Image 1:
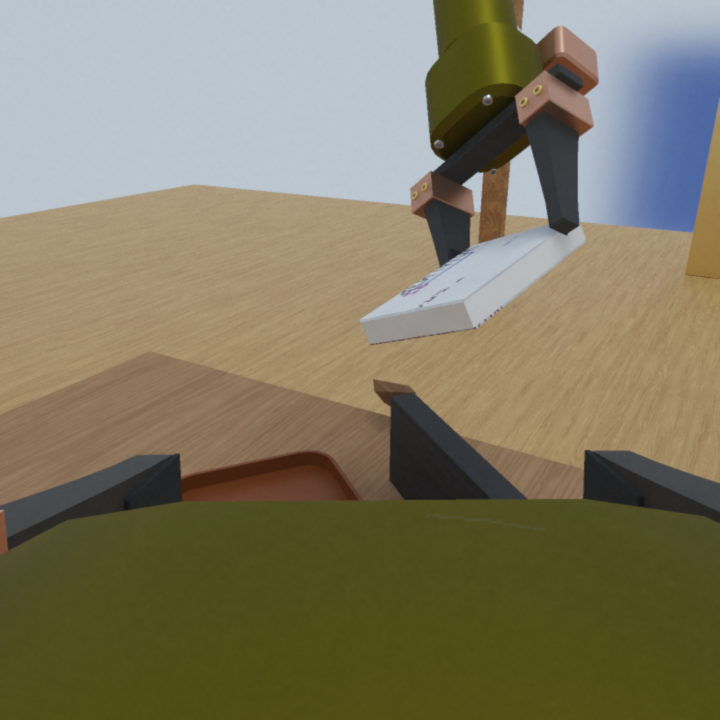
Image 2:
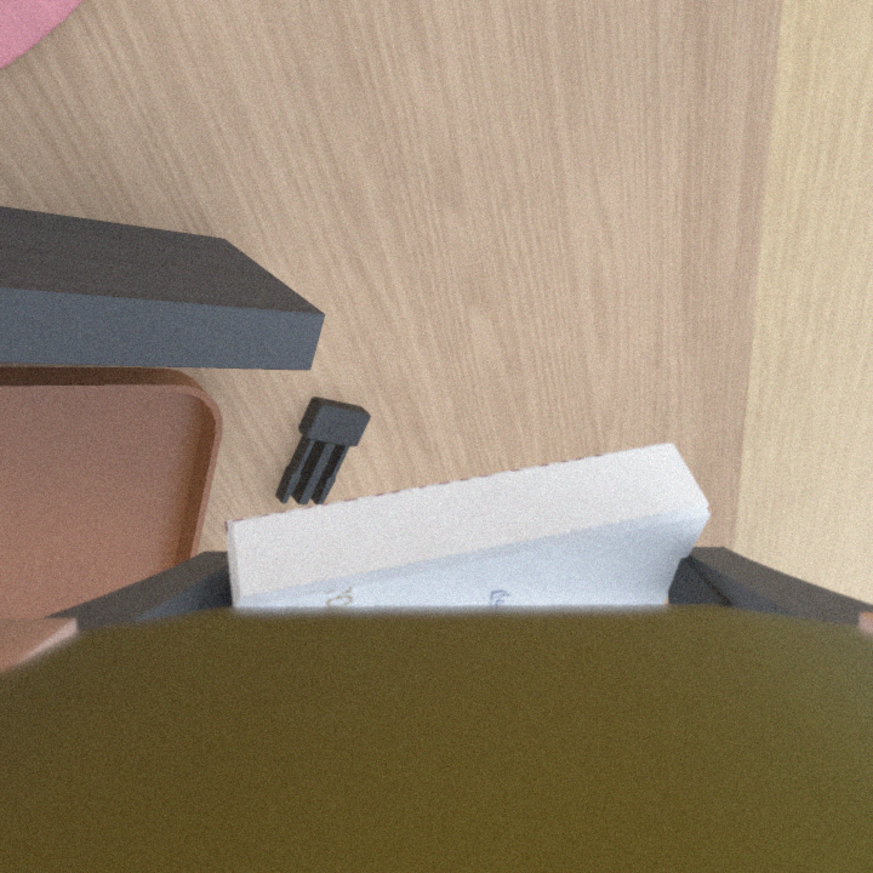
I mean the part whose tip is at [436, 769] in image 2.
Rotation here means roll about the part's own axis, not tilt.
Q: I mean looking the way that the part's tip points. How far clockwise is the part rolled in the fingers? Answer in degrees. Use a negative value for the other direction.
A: -15
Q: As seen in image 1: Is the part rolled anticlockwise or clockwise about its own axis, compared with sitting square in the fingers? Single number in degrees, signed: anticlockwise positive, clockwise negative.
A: -15
